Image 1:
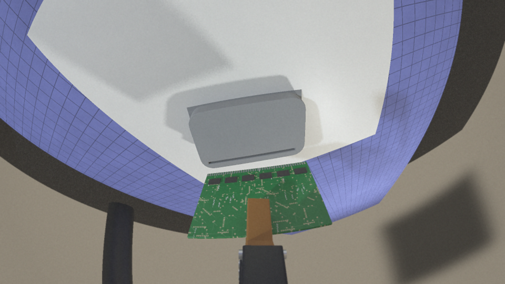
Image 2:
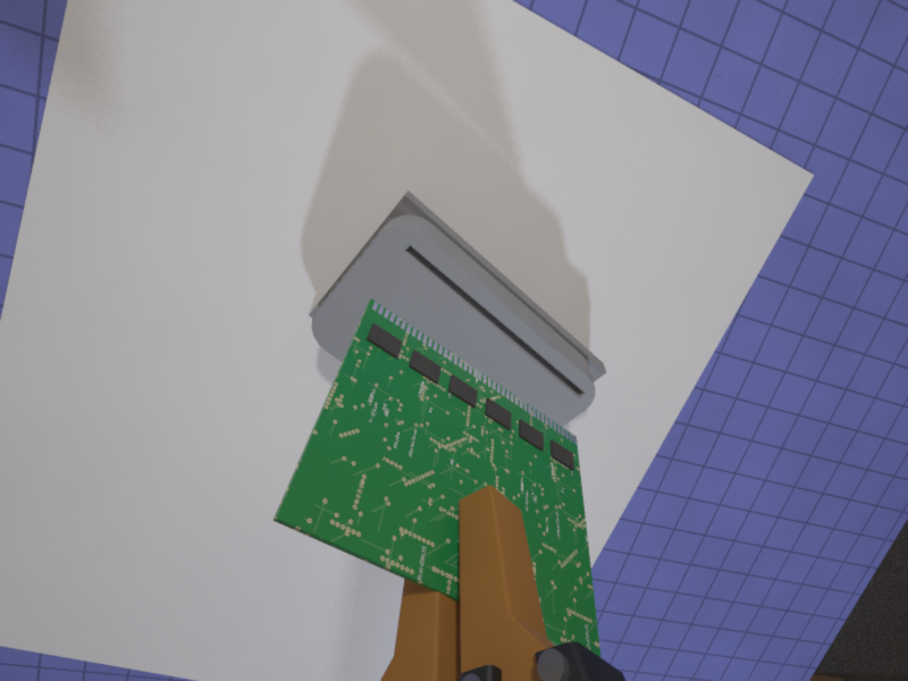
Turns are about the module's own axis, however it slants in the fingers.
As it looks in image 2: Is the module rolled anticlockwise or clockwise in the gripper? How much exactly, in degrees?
anticlockwise, 12 degrees

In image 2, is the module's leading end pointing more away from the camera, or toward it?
away

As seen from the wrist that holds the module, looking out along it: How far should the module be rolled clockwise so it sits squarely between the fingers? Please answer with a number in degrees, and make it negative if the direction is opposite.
12

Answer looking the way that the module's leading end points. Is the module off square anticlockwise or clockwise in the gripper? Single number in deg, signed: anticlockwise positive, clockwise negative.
12

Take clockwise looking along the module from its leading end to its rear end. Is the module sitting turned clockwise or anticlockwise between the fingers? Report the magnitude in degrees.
clockwise, 12 degrees
